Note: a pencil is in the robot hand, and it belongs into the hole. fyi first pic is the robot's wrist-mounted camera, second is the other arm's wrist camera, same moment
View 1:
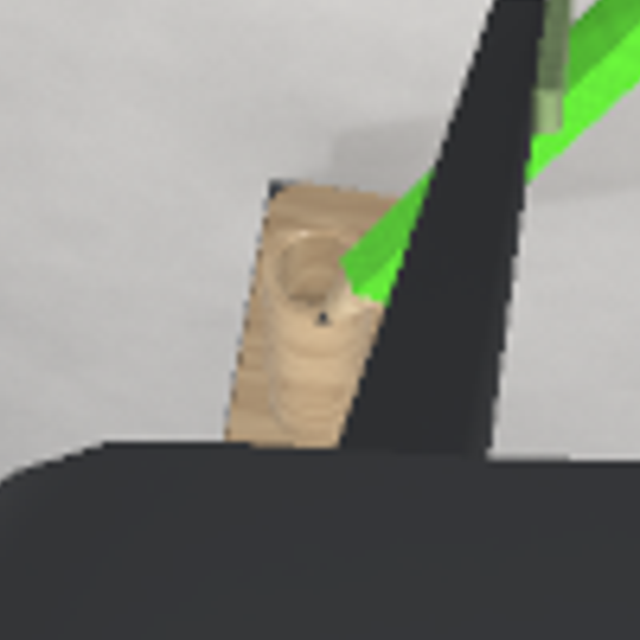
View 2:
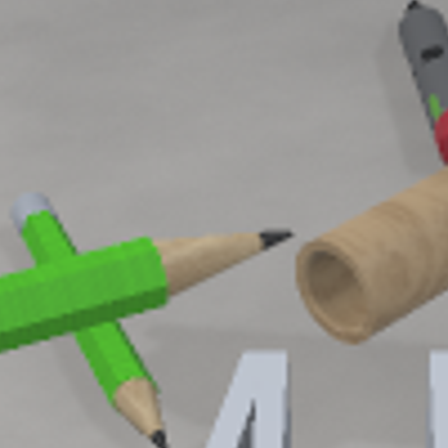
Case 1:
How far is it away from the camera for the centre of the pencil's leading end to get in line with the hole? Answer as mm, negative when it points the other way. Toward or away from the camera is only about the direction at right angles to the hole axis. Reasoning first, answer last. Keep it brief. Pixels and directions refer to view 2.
View 2: leading end at [291, 233], hole at [334, 292]
View 1: leading end at [319, 322], hole at [318, 267]
Let g be the gap along the axis, d the offset away from view 2's camera, and s the offset downward in view 2
s ≈ -11.3 mm
In view 2 it looks 1.1 mm out along the axis: 0.82 g + 0.57 d + 0.02 s = 1.1
In view 1 it looks 0.4 mm across the axis (right is positive): 0.88 d - 0.48 s = 0.4
Solving: g = 5.6 mm, d = -5.7 mm
=> 5.7
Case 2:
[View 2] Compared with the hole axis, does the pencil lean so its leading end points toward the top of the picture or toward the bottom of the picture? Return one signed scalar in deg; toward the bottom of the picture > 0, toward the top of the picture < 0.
13
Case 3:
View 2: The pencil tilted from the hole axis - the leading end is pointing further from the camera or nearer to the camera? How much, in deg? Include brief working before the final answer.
If it were straight, the pencil would be seen about 55° from end-on
It's seen about 73° from end-on
Its tail end leans 73 - 55 = 18° further from the camera, so its leading end points nearer to the camera
=> Nearer, 18 degrees
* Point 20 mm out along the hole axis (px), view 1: [320, 205]
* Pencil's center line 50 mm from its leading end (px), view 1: [463, 188]
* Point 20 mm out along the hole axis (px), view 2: [240, 347]
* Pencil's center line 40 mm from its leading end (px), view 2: [40, 303]
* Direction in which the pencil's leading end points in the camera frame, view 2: [0.91, -0.27, 0.32]
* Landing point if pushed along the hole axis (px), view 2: [317, 219]
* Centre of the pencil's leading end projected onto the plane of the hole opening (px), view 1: [319, 337]
